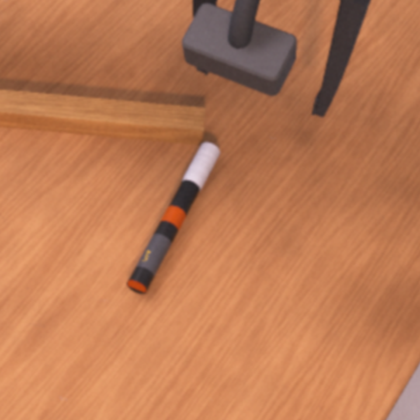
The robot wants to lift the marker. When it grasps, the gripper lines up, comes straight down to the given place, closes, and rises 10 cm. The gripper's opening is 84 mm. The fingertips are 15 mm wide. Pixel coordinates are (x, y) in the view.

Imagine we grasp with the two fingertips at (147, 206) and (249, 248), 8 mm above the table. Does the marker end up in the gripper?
Yes.
